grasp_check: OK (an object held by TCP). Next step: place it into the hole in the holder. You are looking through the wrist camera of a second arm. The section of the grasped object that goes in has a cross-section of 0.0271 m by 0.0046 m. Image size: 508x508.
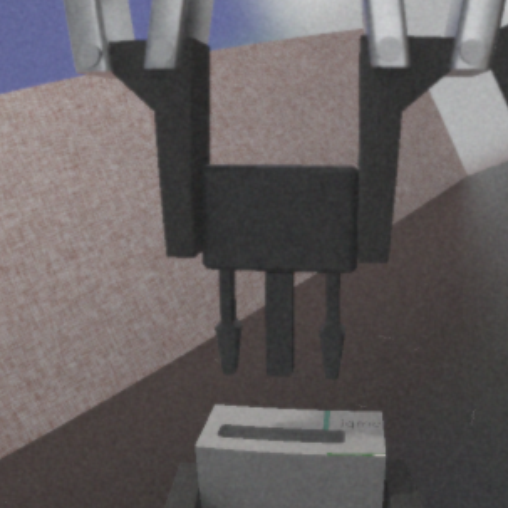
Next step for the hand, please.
It's lined up and straight, so push it straight in.

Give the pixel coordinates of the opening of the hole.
(281, 434)

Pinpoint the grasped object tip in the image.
(280, 372)

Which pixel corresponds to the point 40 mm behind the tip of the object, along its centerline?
(279, 185)

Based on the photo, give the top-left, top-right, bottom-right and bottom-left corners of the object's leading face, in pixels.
(226, 365), (338, 370), (337, 379), (222, 374)

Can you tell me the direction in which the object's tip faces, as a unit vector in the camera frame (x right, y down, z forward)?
[-0.01, 0.99, 0.11]

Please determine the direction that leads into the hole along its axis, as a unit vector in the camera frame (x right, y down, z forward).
[-0.01, 0.99, 0.11]

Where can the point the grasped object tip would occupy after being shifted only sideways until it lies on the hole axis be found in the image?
(280, 372)

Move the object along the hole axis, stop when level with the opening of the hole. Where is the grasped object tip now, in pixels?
(281, 434)
